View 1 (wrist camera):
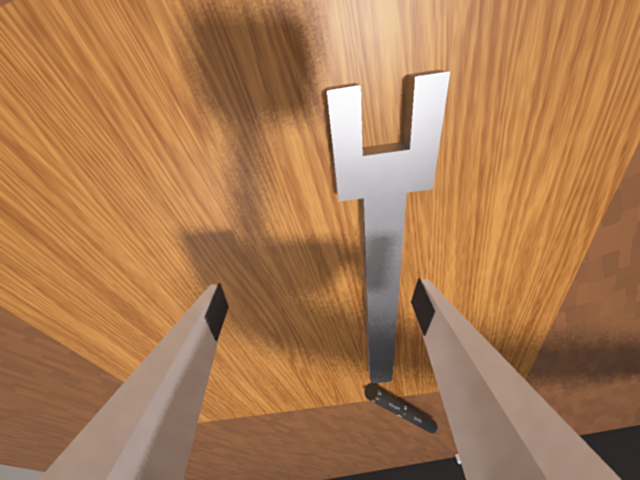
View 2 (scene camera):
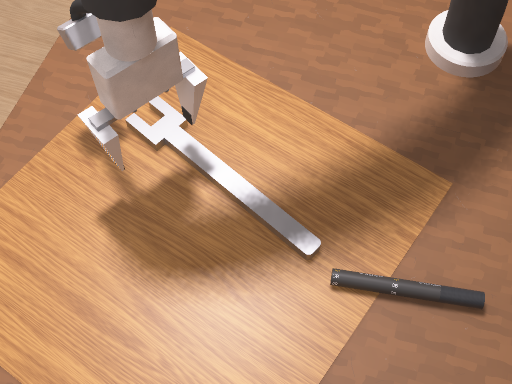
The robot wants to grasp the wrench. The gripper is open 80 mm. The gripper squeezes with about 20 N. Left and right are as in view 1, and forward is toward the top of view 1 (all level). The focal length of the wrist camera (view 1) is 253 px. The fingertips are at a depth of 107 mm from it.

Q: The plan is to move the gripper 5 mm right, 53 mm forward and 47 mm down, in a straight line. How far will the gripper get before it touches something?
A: About 59 mm
